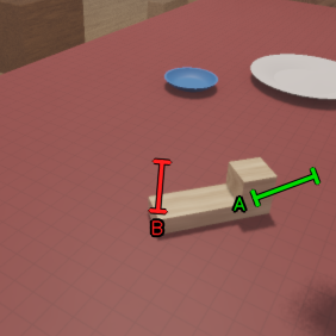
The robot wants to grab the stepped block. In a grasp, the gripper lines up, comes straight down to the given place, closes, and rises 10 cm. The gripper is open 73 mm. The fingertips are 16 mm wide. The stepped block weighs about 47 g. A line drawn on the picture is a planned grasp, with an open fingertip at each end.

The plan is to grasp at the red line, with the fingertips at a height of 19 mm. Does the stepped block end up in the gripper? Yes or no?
No
